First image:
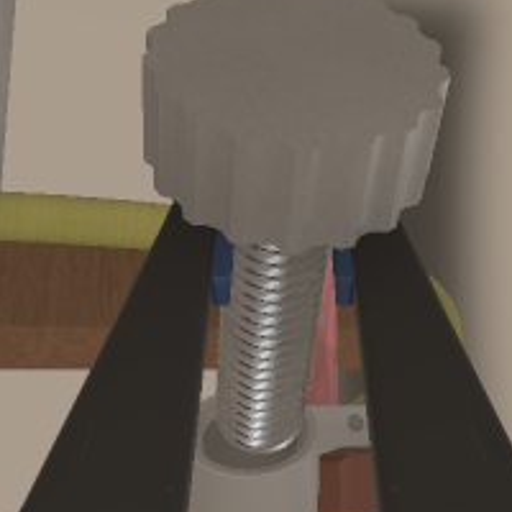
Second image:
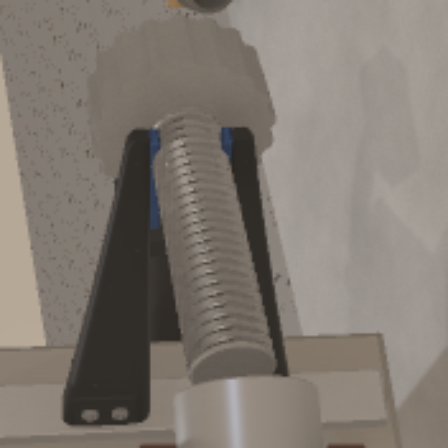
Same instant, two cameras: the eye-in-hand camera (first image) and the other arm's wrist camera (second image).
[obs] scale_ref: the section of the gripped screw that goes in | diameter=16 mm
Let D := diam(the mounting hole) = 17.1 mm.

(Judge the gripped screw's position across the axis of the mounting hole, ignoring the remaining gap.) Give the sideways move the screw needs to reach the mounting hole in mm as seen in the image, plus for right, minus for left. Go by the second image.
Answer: +2 mm
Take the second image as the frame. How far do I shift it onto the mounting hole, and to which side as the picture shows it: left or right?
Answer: 2 mm to the right
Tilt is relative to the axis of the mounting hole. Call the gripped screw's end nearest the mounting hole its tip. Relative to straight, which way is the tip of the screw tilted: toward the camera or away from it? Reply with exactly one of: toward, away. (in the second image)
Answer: toward
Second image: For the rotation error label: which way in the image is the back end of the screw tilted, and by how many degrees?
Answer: Left, 6°
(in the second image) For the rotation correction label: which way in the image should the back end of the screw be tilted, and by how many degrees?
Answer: Right, 6°
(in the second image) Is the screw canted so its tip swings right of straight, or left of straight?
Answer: Right
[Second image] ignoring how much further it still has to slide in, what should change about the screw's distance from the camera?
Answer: make it closer
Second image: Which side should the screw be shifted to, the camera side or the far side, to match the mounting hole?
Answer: The camera side, 2 mm.
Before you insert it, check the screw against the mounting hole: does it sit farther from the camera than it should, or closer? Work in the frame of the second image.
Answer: Farther
